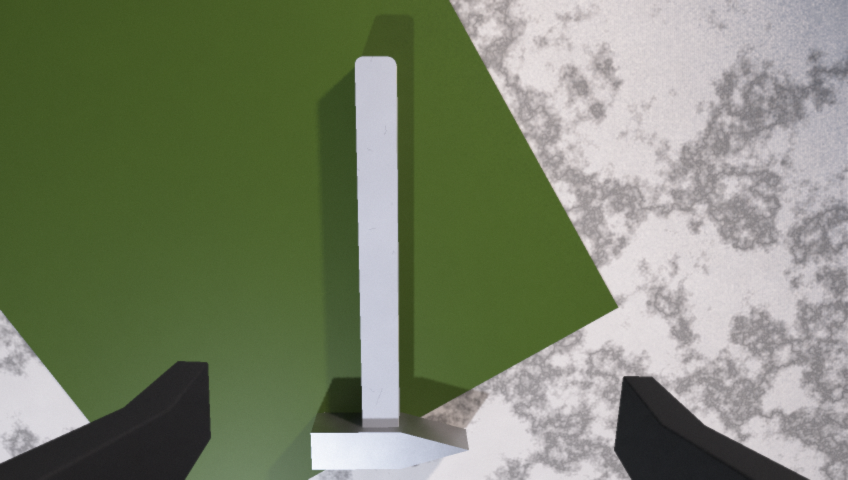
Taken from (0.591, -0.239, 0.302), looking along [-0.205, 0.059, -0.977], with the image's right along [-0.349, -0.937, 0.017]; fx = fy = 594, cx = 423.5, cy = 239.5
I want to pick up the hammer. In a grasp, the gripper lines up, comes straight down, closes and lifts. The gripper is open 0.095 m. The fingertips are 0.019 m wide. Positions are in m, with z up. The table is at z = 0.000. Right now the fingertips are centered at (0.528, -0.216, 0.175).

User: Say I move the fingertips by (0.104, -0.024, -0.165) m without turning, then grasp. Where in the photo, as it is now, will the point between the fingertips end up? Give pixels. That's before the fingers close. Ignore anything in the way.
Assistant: (383, 26)

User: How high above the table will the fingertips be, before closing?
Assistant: 0.010 m

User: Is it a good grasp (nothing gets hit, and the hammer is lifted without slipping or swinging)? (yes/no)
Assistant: no
